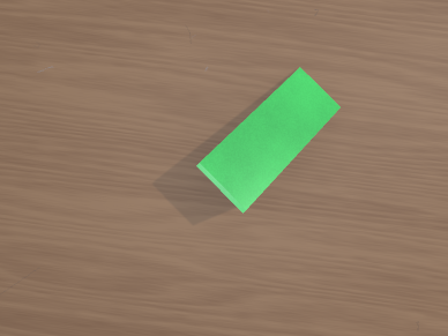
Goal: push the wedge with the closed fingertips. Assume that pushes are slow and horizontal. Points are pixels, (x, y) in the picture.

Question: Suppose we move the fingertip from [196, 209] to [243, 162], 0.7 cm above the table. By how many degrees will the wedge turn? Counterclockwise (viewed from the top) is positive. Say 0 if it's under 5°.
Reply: 0
